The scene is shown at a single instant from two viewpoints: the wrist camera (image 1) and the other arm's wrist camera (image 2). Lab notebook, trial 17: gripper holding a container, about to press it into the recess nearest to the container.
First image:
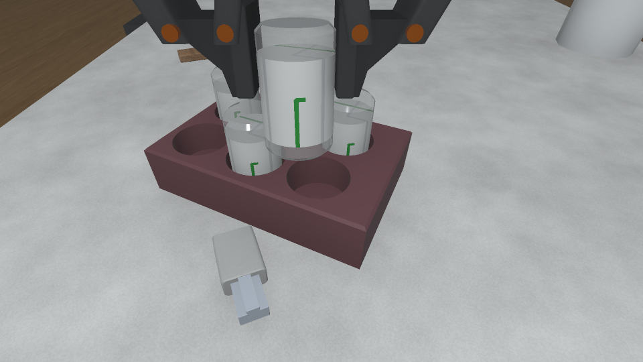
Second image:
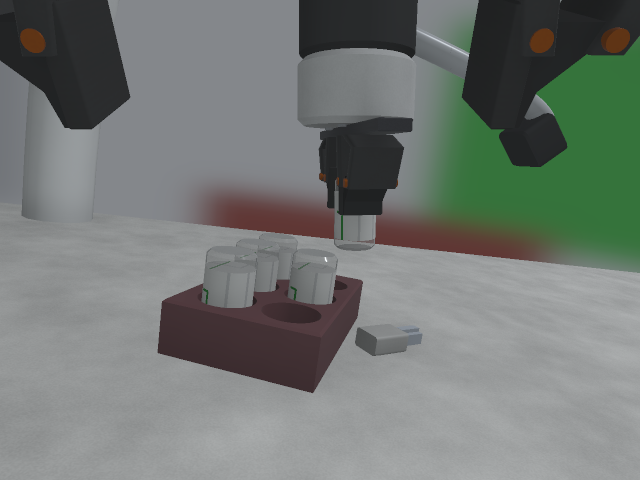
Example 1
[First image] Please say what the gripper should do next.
Swing the container's rear end 8° closer to the camera, pivoting on its leading end. Move the container 0.0080 m right and 0.0134 m farther from the camera. Then push it straight in.

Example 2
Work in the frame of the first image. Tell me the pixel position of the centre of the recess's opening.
(318, 176)

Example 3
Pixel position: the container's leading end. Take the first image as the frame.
(299, 146)

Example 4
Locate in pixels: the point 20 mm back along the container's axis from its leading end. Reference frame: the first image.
(297, 94)

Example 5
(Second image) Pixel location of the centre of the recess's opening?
(324, 283)

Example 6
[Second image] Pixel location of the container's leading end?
(354, 247)

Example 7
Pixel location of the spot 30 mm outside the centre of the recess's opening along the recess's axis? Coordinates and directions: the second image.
(331, 237)

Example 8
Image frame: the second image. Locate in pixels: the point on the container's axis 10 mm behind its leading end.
(354, 231)

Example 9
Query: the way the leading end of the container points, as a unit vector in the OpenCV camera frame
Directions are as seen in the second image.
[-0.01, 0.98, 0.19]

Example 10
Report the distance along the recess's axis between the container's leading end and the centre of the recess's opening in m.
0.0264 m

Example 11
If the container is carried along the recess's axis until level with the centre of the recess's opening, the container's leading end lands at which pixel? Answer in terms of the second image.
(348, 288)

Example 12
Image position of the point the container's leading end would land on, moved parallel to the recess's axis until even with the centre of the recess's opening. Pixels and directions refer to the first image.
(300, 196)

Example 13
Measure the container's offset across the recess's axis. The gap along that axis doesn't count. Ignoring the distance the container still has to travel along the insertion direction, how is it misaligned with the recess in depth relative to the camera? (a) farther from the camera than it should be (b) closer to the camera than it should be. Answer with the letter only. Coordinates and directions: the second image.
b

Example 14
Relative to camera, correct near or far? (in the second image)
Far
